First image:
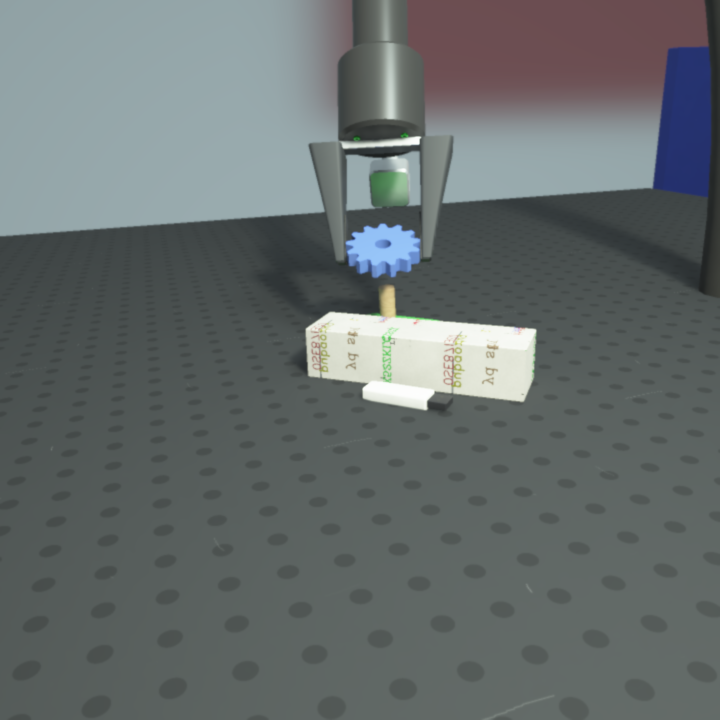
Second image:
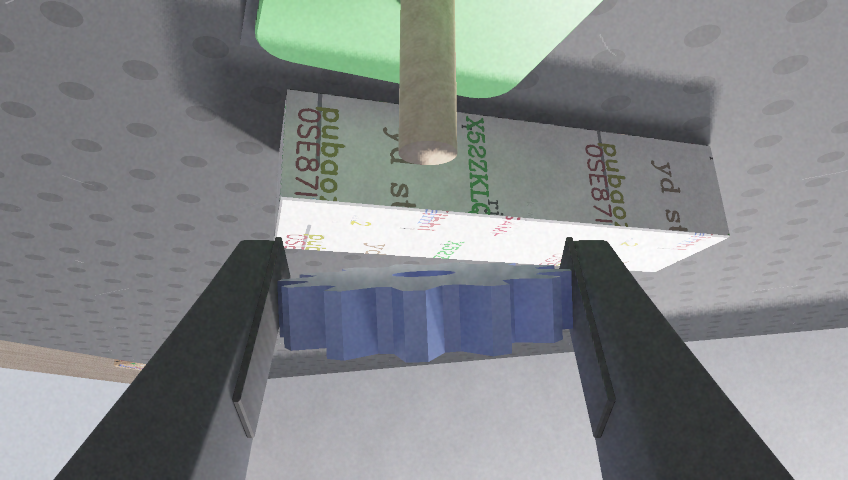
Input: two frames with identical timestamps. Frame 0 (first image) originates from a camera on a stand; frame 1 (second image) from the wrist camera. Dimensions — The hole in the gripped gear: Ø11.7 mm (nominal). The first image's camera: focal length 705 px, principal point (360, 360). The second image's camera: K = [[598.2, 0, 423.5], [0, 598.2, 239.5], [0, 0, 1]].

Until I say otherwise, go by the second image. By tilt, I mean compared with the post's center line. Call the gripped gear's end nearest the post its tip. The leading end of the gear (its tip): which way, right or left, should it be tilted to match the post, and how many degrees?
Right, 2.2°
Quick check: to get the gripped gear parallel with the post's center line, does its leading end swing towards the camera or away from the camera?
away
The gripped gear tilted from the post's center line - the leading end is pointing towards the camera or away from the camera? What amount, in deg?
towards, 17.8°
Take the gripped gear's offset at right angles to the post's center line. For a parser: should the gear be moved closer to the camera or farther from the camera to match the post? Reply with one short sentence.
It should be moved closer to the camera.
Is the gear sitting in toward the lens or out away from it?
out
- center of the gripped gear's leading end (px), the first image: (383, 255)
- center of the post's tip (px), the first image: (386, 287)
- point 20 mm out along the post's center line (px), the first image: (384, 260)
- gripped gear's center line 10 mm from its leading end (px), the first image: (383, 244)
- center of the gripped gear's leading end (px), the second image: (423, 273)
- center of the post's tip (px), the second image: (427, 153)
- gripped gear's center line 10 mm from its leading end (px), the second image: (425, 327)
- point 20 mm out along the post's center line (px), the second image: (428, 253)
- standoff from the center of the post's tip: 23.6 mm
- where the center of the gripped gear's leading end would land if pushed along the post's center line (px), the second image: (423, 155)
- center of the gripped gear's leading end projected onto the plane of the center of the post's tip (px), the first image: (385, 287)
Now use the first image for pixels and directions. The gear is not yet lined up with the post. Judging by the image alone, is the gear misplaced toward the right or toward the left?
Toward the left
